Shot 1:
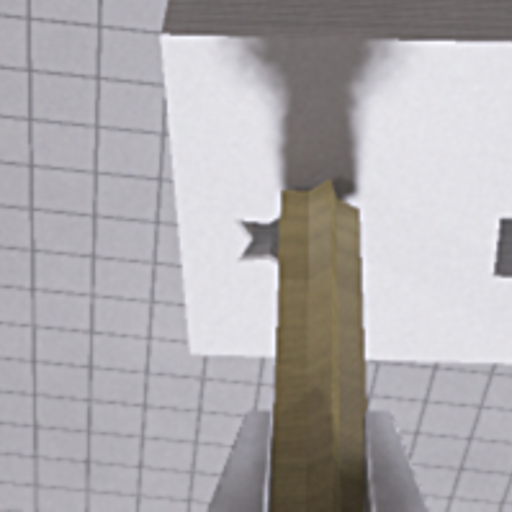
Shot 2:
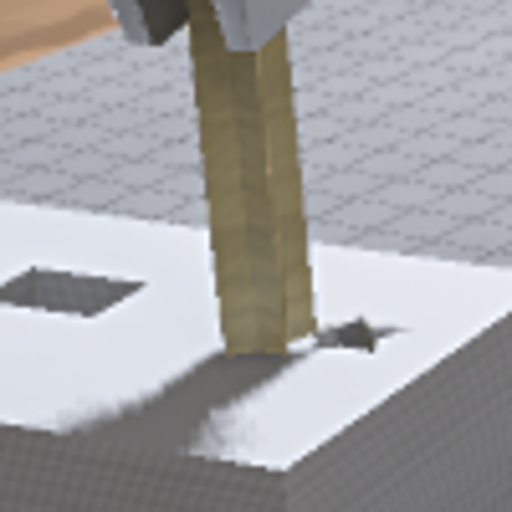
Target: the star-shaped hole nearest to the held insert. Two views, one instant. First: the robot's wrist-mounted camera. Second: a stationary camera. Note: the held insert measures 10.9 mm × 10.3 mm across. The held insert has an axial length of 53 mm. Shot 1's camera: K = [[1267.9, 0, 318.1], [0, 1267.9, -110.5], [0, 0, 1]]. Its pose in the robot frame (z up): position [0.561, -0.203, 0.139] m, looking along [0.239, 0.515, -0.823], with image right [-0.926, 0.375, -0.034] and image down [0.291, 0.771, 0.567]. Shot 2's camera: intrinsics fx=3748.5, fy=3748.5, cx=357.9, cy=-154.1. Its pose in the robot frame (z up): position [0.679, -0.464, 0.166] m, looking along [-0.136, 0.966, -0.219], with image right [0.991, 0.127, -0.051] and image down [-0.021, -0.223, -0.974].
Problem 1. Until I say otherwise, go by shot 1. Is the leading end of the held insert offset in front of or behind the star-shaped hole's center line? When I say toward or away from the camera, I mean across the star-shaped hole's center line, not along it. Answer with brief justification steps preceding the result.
Shot 1: tip at (316, 208), star-shaped hole at (277, 241)
Shot 2: tip at (265, 340), star-shaped hole at (348, 333)
Let g be the gap along the axis, d the offset away from shot 1's camera, and s the offset to the right in shot 1
s ≈ 4.9 mm
In shot 1 it looks -4.6 mm out along the axis: 0.77 g + 0.64 d - 0.01 s = -4.6
In shot 2 it looks -9.0 mm across the axis (right is positive): 0.55 d - 0.83 s = -9.0
Solving: g = 1.5 mm, d = -9.0 mm
Answer: in front

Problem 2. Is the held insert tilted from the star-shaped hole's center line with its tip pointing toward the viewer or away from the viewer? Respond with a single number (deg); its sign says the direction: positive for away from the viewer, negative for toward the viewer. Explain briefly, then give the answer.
Tip at (316, 208)
30 mm back along its center line: (316, 413)
If it were straight, that would be at (306, 417)
The difference has a component of 4.3 px toward the viewer
At about 5.32 px/mm, that's 4.3 / 5.32 = 0.8 mm
Its back end leans asin(0.8 / 30) = 2° that way, so its tip points away from the viewer
Answer: 2

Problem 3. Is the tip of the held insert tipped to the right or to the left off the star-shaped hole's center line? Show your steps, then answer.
Tip at (316, 208)
30 mm back along its center line: (316, 413)
If it were straight, that would be at (306, 417)
The difference has a component of 9.0 px to the right
At about 9.05 px/mm, that's 9.0 / 9.05 = 1.0 mm
Its back end leans asin(1.0 / 30) = 2° that way, so its tip points to the left
Answer: left

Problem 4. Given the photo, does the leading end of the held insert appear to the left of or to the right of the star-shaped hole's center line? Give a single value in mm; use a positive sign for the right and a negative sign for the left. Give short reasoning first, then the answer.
Tip at (316, 208), star-shaped hole at (277, 241)
Gap along the axis ≈ 1.5 mm
Pushed straight in, it lands at (316, 199)
Its miss has a component of 36.9 px to the right
Scale that way ≈ 7.51 px/mm
Offset = 36.9 / 7.51 = 4.9 mm
Answer: 4.9
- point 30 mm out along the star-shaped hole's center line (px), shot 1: (261, 448)
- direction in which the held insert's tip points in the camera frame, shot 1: [0.00, -0.55, 0.84]
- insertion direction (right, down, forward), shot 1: [0.03, -0.57, 0.82]
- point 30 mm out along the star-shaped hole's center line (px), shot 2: (334, 69)
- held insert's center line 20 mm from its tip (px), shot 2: (246, 163)
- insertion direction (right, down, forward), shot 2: [0.05, 0.97, 0.22]
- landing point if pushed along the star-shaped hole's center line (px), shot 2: (266, 353)

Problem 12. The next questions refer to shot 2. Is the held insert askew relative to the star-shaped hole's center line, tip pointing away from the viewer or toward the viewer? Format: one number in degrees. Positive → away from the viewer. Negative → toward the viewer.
0
